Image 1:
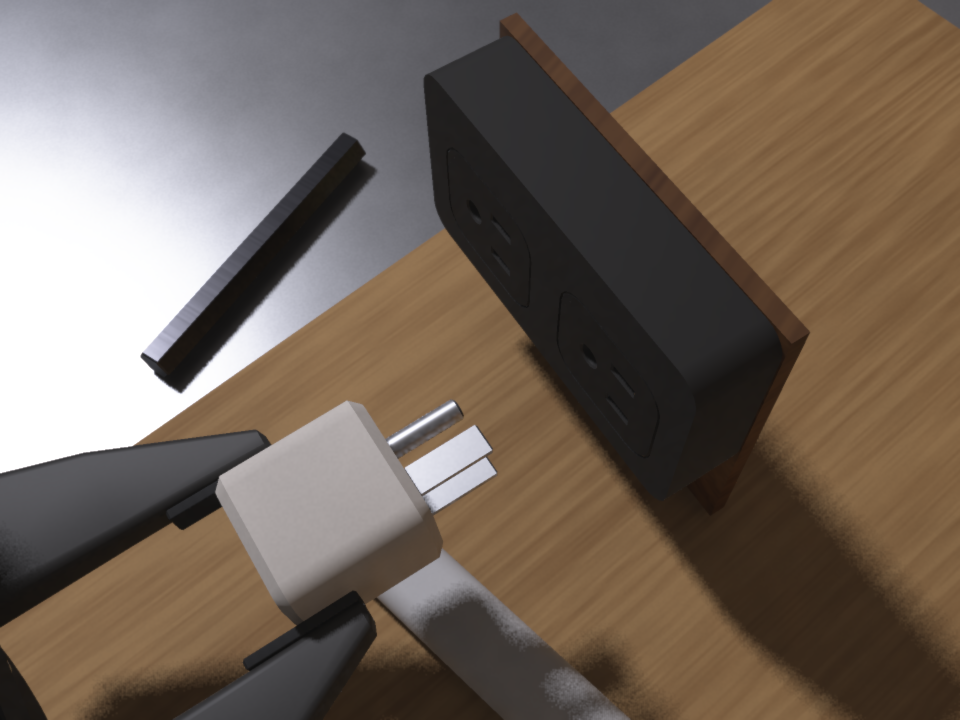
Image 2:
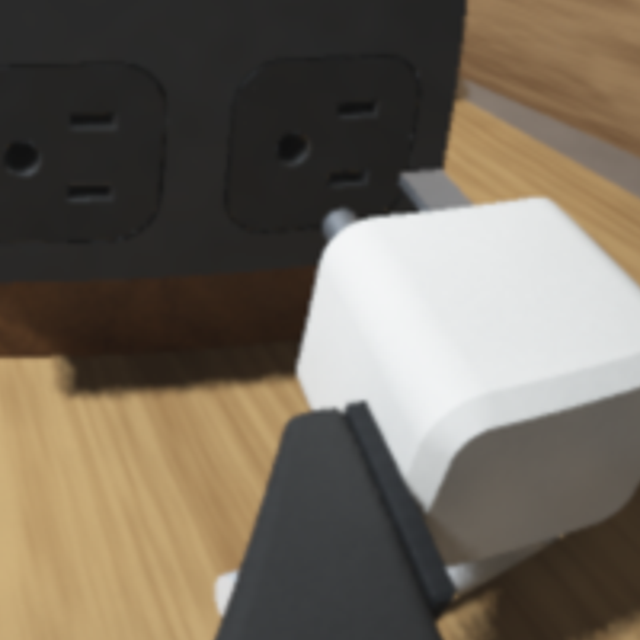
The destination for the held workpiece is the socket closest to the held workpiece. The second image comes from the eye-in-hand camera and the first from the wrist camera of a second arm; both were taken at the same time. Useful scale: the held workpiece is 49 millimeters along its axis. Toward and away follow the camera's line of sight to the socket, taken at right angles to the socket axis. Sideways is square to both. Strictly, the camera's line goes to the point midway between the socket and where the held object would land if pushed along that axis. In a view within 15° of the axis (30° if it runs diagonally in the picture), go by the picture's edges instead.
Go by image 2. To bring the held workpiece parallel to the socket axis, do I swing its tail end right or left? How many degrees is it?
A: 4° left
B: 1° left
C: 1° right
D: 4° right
D
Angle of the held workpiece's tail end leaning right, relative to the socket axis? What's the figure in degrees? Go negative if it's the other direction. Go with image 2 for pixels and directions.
-4
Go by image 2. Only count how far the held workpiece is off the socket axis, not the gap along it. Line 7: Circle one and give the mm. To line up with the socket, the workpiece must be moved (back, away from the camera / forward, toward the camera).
Back, away from the camera, 4.1 mm
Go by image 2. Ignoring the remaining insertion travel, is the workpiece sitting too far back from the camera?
No.
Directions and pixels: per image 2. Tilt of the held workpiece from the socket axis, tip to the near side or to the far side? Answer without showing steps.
Near side
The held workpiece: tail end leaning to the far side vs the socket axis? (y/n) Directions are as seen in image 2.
Yes
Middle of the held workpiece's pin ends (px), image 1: (474, 430)
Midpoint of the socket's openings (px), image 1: (604, 376)
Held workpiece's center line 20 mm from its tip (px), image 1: (388, 482)
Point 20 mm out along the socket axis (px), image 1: (524, 424)
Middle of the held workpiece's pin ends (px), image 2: (377, 218)
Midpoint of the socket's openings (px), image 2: (325, 146)
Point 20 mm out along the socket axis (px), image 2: (371, 198)
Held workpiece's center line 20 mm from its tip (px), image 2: (437, 306)
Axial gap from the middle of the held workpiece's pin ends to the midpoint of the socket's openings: 29.7 mm
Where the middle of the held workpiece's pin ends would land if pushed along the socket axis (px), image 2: (306, 136)
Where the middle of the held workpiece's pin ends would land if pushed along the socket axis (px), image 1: (595, 358)
